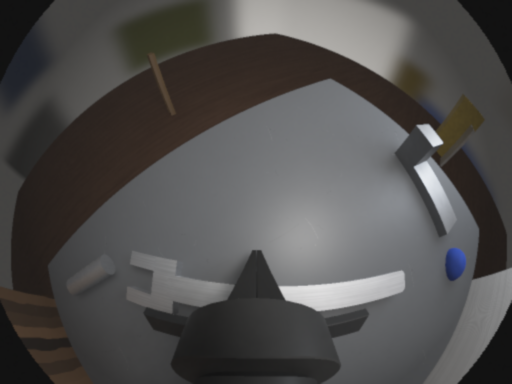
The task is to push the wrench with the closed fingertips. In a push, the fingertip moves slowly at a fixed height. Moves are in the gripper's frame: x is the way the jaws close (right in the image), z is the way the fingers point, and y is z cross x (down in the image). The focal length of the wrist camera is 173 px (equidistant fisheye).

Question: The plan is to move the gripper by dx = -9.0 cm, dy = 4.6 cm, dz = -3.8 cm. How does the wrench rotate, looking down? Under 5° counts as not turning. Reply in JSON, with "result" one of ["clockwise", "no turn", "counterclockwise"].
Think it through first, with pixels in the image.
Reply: The push goes from (256, 255) to (161, 307).
In the image, it goes mostly left.
The center of mass is at (258, 298).
The push's line passes above the center of mass.
Pushing left, above the center of mass, turns it counterclockwise.
Answer: {"result": "counterclockwise"}

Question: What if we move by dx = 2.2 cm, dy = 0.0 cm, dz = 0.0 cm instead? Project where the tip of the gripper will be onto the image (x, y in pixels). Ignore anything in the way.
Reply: (281, 255)

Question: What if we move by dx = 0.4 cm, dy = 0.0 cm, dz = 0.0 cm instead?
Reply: (260, 255)
